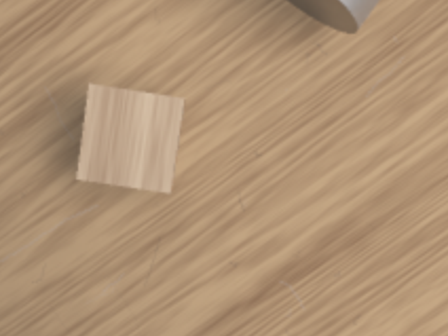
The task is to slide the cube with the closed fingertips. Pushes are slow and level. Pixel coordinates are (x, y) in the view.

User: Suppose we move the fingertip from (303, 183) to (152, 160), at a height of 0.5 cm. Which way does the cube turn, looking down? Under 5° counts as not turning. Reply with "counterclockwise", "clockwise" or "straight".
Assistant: clockwise
